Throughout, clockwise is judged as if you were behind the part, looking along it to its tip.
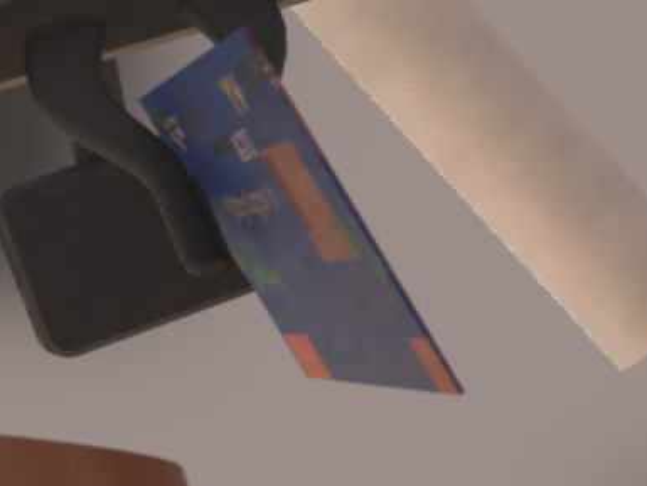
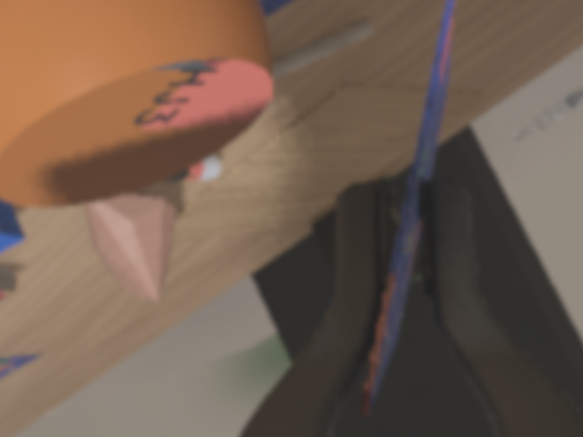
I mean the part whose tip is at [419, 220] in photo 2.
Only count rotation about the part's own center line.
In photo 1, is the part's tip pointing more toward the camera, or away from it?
toward
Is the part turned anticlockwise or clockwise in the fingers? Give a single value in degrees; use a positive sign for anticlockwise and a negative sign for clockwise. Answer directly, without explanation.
-14
